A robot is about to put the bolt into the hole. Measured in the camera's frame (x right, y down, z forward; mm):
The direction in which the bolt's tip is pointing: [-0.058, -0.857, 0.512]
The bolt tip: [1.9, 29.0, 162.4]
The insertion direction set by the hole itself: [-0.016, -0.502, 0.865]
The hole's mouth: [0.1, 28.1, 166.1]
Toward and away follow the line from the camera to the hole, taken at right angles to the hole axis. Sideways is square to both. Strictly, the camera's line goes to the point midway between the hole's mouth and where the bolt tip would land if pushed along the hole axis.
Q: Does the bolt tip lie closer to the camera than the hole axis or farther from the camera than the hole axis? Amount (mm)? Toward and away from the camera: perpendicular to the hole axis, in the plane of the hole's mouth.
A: Closer, 1.1 mm

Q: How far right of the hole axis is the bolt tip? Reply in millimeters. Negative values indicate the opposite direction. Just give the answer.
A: 1.8

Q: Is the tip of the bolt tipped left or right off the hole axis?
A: Left

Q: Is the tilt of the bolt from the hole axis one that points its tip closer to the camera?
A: Yes
